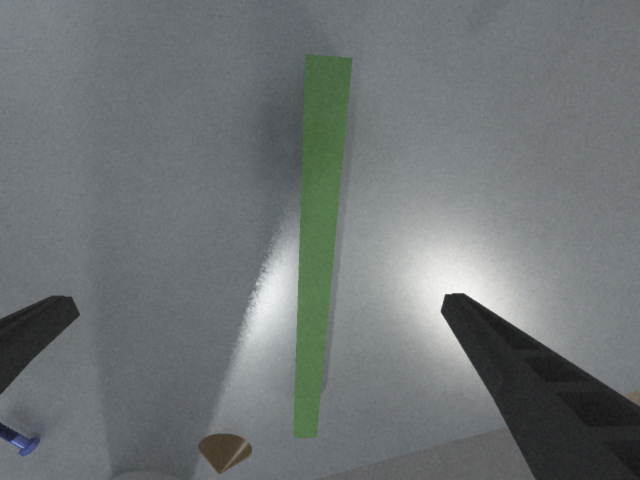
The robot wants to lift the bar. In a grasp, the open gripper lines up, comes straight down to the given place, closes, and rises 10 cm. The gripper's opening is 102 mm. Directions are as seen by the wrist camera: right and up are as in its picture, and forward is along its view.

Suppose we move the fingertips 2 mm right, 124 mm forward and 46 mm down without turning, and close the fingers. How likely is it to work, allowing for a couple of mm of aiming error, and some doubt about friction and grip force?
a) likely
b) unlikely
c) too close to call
a

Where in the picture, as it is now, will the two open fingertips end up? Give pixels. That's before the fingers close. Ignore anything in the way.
[229, 329] and [371, 328]

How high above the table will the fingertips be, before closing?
7 mm

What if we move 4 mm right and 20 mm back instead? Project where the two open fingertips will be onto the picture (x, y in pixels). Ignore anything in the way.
[16, 326] and [500, 322]

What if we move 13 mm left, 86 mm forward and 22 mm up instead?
[181, 233] and [357, 233]
